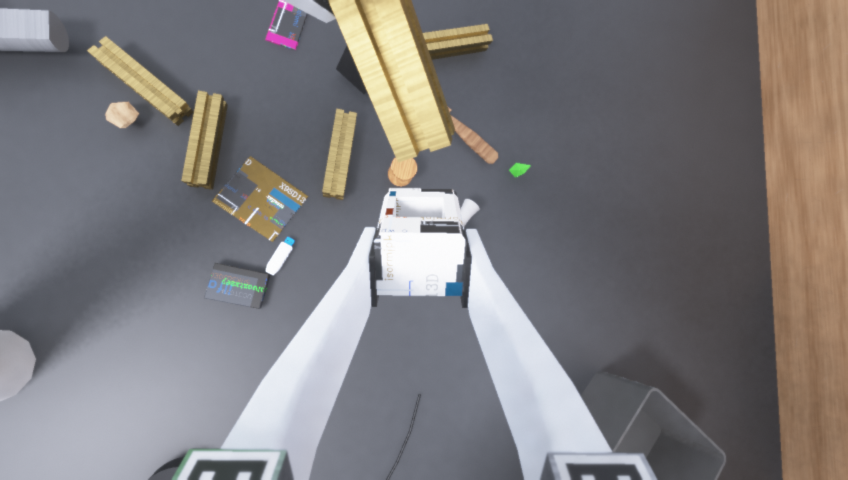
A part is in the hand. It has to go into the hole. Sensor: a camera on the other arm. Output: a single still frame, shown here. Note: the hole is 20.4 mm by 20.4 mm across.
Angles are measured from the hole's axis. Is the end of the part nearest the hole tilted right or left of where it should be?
right

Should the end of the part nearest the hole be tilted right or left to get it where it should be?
left

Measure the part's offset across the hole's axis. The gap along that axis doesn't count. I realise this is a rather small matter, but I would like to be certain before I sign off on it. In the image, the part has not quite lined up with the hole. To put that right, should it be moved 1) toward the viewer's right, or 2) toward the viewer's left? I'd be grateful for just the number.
2
